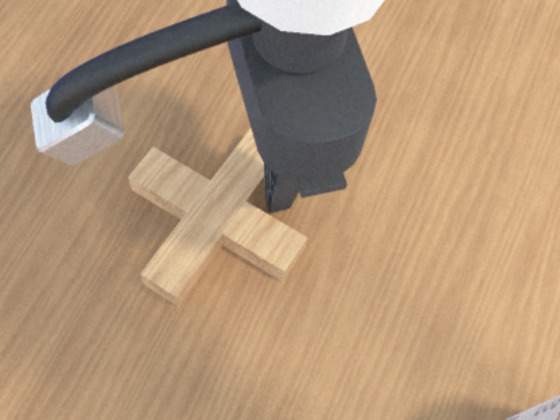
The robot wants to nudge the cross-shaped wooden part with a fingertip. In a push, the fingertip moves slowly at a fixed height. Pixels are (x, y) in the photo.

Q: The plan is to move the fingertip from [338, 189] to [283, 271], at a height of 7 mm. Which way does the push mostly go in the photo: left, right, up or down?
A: down

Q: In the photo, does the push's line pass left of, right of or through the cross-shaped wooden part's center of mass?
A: Right of it

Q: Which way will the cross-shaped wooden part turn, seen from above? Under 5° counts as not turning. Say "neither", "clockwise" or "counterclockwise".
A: clockwise
